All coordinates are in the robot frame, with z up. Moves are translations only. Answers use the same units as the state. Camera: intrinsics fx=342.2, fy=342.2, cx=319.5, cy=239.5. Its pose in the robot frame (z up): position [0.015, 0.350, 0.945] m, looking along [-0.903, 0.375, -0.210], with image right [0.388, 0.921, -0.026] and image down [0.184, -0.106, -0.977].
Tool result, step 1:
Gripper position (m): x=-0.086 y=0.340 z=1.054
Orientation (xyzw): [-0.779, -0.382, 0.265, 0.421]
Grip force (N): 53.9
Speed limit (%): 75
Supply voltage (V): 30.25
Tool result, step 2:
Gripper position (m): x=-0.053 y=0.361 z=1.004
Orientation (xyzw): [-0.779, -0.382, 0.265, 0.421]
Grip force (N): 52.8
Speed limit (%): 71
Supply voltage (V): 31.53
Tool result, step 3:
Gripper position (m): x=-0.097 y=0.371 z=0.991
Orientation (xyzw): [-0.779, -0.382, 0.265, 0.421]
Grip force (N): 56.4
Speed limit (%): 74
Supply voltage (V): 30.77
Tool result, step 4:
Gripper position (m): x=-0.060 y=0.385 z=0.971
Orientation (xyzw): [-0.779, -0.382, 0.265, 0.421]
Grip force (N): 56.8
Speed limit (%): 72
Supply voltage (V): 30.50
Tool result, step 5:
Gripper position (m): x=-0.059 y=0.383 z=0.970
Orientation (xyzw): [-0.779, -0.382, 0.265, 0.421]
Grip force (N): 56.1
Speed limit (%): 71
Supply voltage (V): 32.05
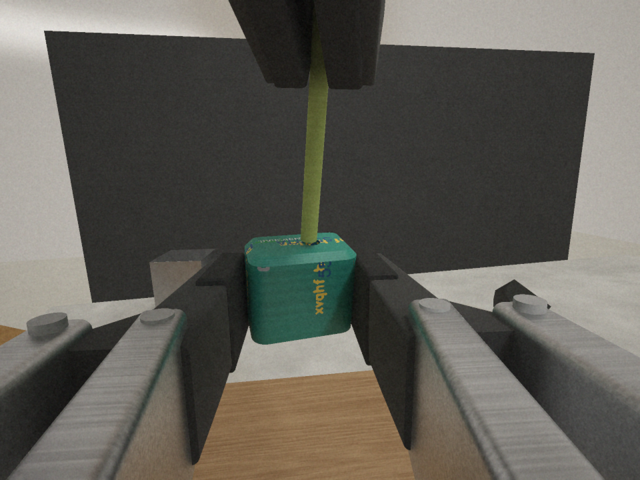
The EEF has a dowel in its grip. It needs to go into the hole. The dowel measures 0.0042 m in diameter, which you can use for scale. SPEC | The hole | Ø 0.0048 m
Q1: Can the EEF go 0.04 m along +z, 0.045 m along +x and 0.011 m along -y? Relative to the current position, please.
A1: x=0.045 y=-0.011 z=0.040

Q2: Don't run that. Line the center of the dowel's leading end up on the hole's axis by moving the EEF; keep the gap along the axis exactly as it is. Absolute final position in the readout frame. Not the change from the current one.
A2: x=-0.061 y=0.385 z=0.970

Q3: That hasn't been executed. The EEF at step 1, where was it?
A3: x=-0.086 y=0.340 z=1.054
